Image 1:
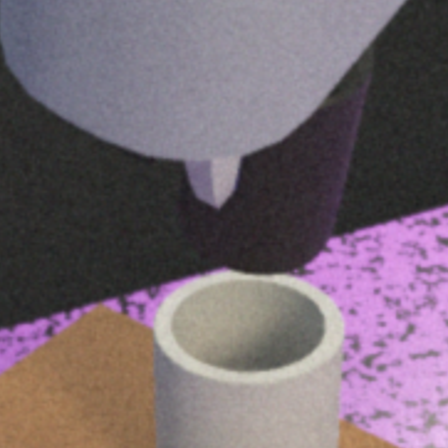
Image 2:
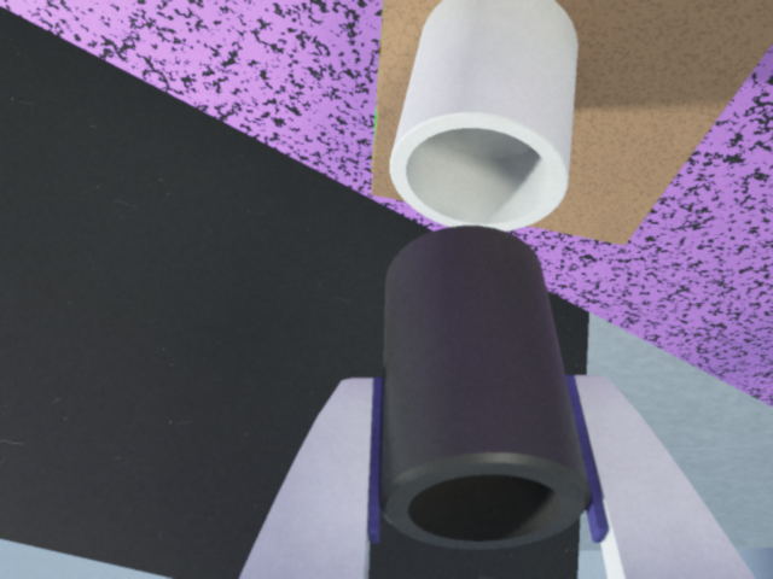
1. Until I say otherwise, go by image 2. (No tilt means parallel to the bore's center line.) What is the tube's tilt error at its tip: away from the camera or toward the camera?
The tip is off by 14° away from the camera.

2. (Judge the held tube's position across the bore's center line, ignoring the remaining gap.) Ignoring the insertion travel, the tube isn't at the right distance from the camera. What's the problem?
It's too close to the camera.

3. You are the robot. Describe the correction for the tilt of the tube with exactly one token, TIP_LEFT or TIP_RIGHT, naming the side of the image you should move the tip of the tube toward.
TIP_RIGHT

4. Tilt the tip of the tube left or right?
Right

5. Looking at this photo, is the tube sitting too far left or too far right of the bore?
It's sitting too far right.

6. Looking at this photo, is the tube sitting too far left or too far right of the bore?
It's sitting too far right.

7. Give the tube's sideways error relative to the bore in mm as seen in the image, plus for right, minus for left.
+1 mm
